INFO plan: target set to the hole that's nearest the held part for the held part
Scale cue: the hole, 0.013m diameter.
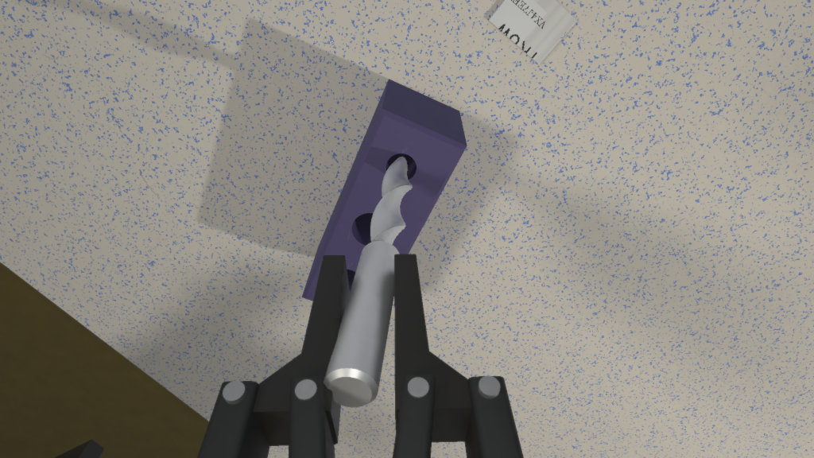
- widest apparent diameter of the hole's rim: 30 px
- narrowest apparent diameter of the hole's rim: 28 px
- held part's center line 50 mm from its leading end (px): (386, 230)
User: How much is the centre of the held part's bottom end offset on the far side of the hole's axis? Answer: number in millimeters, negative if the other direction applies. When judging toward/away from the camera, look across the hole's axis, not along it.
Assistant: 0
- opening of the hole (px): (401, 167)
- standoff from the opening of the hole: 2 mm
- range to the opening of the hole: 21.1 cm
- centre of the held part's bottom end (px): (400, 169)
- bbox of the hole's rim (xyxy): [386, 153, 416, 181]
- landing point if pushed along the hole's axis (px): (401, 167)
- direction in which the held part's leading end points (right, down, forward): [0.08, -0.51, 0.85]
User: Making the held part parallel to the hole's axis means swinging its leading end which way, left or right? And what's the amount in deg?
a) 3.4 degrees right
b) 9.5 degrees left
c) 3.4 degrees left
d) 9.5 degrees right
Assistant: c
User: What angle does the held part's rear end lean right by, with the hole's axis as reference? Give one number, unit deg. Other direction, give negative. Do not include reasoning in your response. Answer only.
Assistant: -3.4
